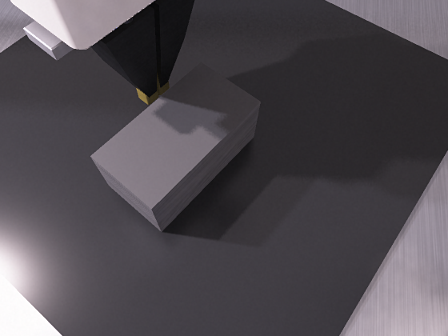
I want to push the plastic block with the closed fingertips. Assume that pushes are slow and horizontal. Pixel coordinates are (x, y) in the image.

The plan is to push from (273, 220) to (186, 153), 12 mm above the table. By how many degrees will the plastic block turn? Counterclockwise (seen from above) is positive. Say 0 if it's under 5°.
0

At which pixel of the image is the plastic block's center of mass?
(181, 145)

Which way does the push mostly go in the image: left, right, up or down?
left
